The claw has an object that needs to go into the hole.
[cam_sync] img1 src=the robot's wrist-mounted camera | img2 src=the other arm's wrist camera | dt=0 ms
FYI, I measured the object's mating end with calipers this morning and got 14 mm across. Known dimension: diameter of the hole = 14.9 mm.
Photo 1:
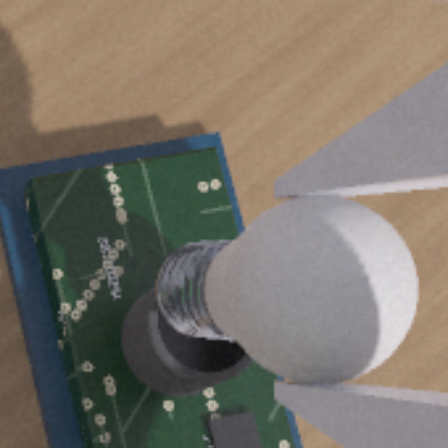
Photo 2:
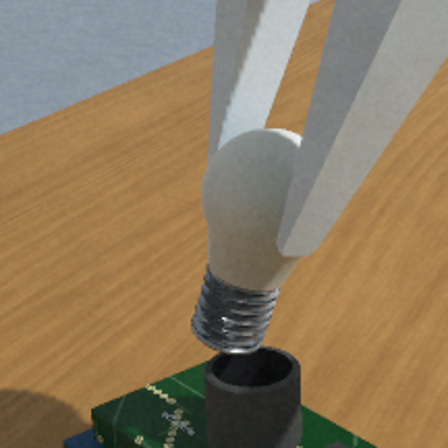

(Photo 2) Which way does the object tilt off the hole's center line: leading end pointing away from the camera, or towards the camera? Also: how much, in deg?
5° away
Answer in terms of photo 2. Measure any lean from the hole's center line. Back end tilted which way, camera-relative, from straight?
Toward the camera.
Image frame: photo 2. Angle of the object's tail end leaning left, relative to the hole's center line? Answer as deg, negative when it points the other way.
-16
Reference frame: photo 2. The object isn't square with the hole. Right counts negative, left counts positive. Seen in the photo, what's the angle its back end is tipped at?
-16°
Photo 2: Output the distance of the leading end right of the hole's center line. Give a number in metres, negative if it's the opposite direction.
-0.0046
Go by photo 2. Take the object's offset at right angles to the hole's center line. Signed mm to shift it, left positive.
-4.6 mm
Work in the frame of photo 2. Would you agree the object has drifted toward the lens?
No
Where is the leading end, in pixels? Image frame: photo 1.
[196, 289]
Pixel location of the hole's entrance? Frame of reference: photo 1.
[206, 322]
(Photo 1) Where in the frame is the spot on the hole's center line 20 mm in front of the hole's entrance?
[254, 294]
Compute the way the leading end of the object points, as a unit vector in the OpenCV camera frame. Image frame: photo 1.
[-0.35, 0.00, 0.93]
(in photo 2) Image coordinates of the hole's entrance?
[252, 366]
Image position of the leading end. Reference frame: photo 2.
[226, 334]
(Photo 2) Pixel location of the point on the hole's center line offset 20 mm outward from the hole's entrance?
[249, 267]
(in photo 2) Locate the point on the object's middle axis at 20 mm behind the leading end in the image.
[255, 240]
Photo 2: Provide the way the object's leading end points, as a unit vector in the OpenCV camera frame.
[-0.29, 0.86, 0.43]
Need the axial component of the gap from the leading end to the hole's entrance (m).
0.0060
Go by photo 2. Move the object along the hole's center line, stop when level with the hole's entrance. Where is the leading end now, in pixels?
[227, 363]
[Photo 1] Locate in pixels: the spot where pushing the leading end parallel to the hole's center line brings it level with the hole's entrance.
[183, 298]
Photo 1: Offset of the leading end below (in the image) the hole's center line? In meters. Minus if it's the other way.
-0.0036
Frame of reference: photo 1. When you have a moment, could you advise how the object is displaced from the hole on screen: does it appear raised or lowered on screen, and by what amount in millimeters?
Raised, 3.6 mm
